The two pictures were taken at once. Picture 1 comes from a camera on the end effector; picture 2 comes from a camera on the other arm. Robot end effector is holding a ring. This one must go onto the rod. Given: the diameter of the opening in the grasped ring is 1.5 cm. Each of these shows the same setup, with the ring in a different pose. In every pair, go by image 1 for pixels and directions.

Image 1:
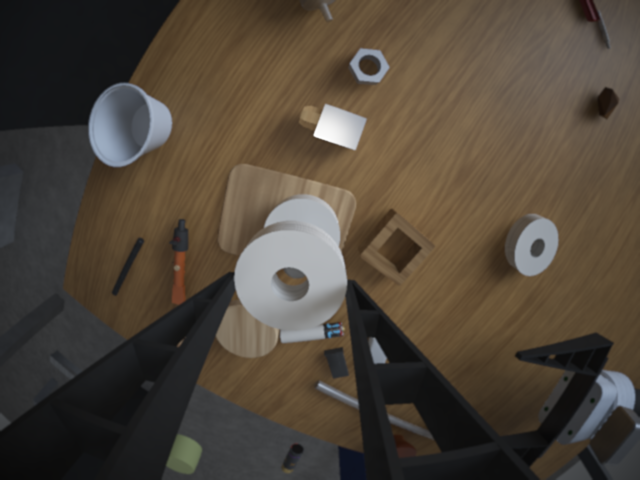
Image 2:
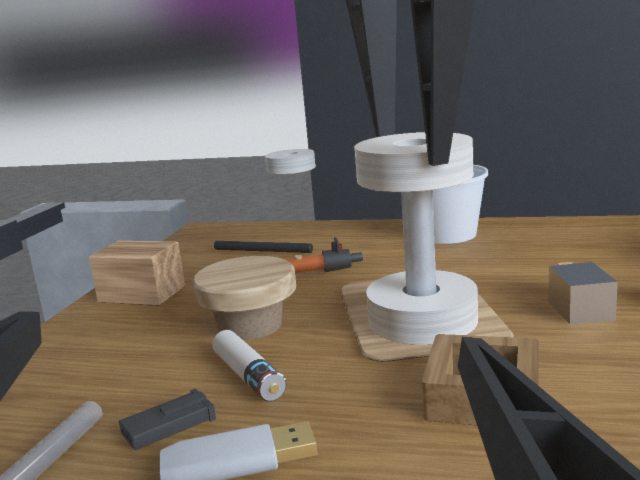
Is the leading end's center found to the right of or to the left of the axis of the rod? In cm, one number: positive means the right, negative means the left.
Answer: -0.1
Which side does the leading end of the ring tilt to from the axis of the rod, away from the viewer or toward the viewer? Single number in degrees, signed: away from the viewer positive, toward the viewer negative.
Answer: 0.0

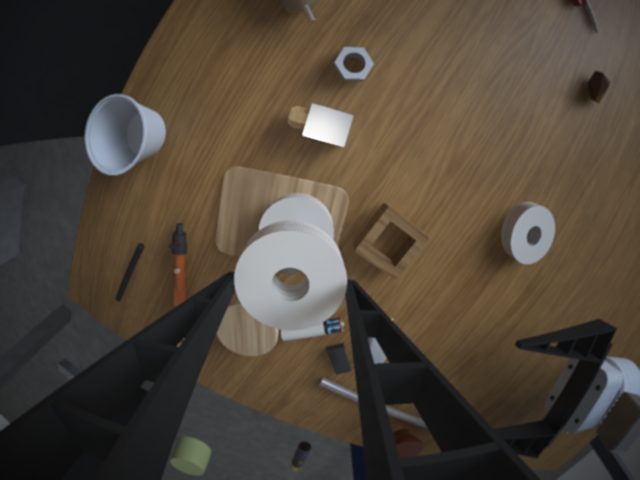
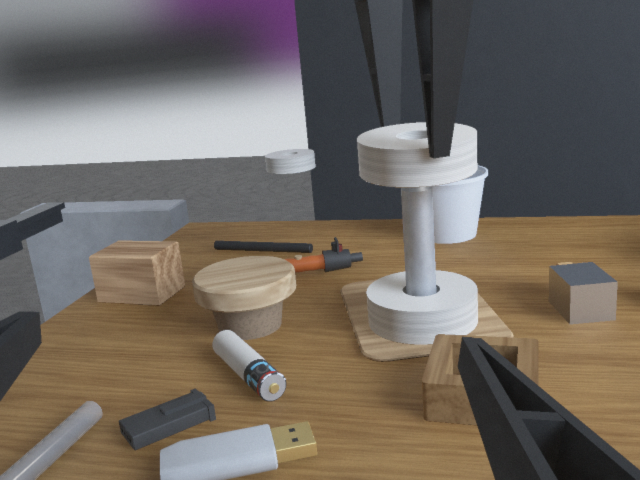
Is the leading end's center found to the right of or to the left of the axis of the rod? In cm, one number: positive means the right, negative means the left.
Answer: +0.2
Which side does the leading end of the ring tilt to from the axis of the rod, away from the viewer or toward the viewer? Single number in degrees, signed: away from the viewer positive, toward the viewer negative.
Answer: -0.3

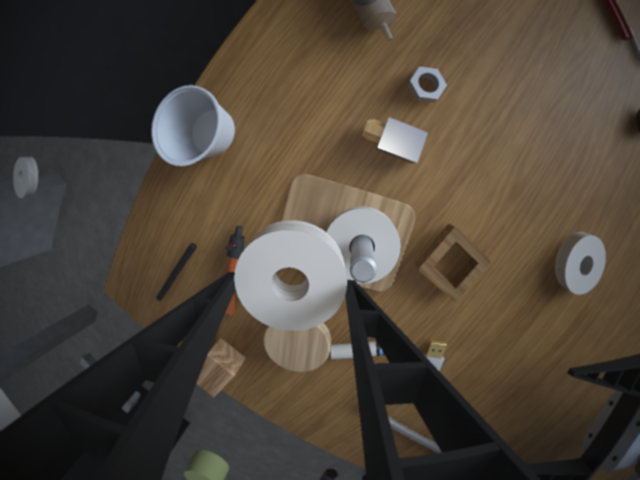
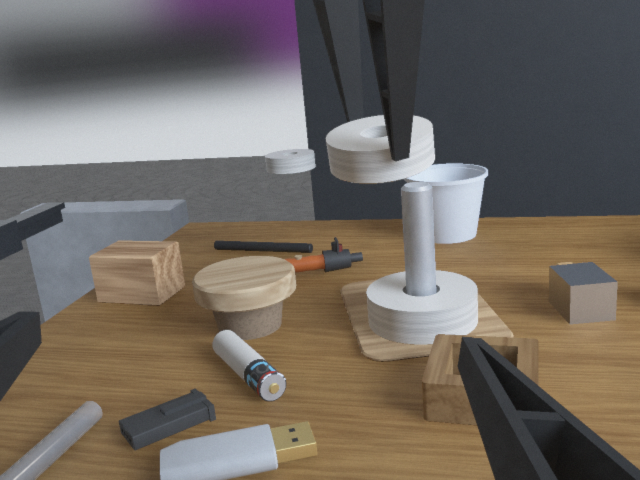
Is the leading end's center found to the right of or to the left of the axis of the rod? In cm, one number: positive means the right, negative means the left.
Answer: -2.9
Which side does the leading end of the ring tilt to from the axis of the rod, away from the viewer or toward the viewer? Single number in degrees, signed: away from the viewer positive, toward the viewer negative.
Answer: -4.3

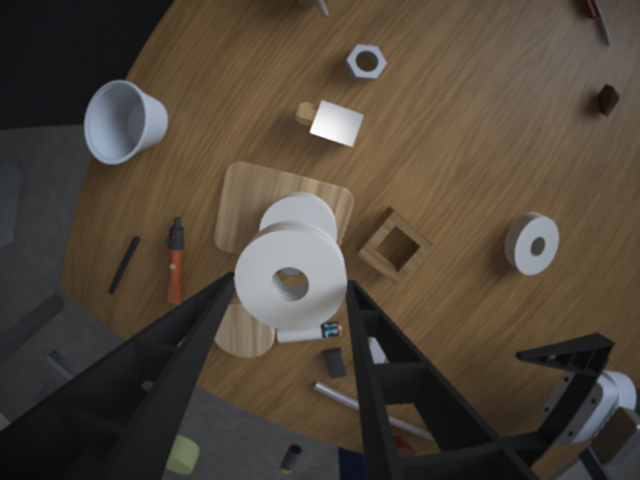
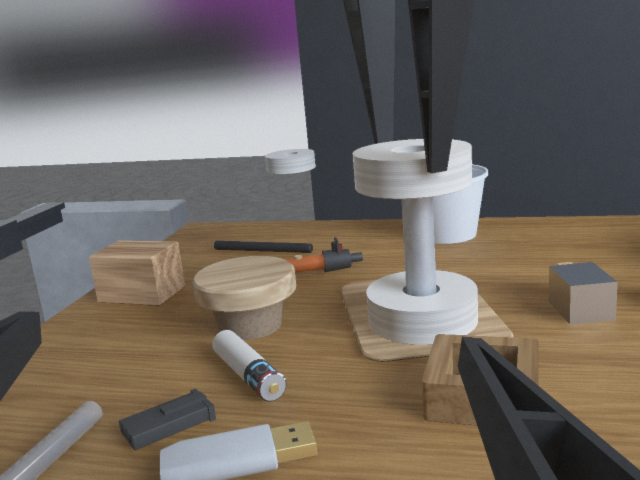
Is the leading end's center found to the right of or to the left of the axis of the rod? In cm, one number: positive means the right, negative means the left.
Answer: +0.1
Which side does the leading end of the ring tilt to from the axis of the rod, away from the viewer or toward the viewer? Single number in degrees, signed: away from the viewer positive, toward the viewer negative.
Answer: +0.1

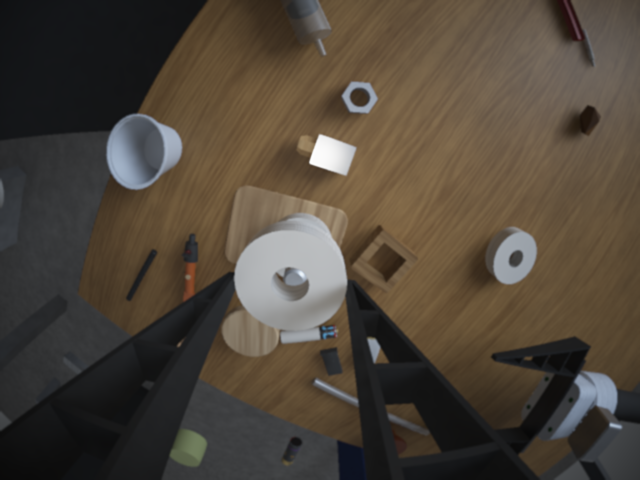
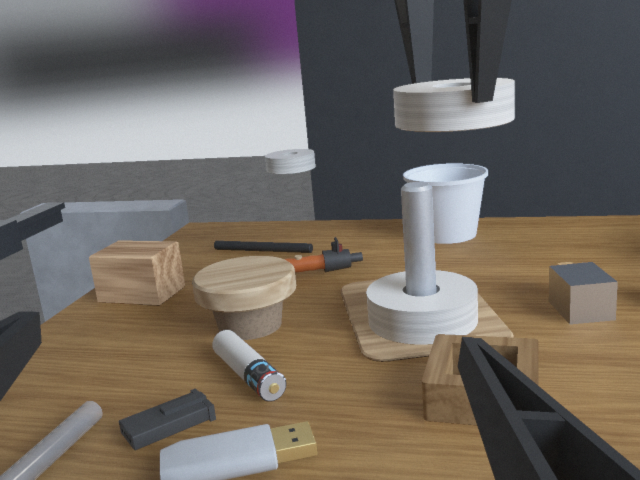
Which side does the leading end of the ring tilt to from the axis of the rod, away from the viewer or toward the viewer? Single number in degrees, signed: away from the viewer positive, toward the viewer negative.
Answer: 0.0

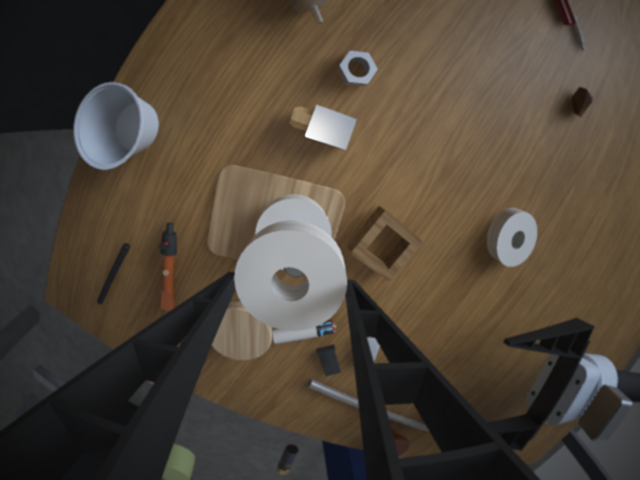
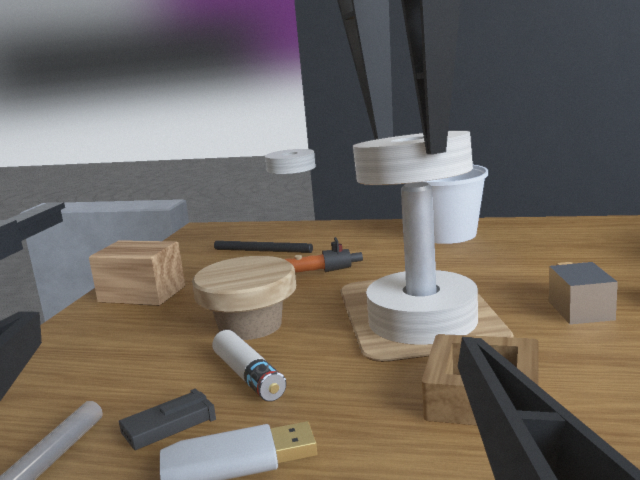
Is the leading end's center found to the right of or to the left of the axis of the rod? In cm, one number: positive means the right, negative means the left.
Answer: -0.2
